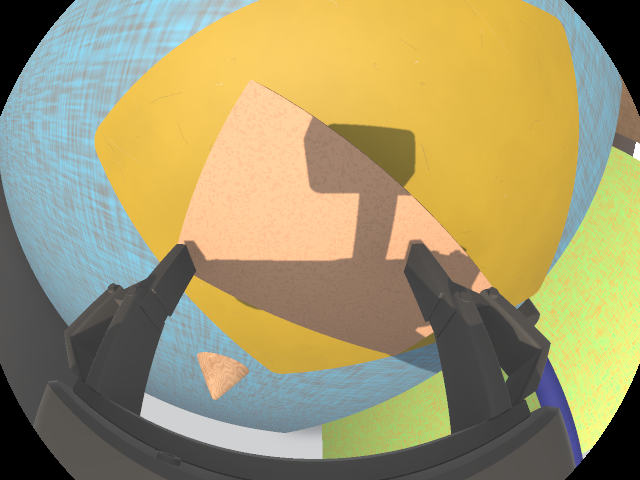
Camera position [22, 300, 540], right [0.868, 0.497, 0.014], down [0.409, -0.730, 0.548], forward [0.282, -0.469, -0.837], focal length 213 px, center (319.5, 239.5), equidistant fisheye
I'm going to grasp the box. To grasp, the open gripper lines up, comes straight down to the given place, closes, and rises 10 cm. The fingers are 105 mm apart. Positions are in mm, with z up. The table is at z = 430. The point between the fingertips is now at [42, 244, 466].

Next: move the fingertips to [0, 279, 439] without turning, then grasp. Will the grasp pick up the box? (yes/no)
no

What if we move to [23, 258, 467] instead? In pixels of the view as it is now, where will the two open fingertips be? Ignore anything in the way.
[162, 222] and [396, 218]

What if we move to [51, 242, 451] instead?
[216, 251] and [406, 251]

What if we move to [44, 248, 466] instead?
[195, 254] and [414, 254]

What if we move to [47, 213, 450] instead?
[204, 278] and [370, 281]
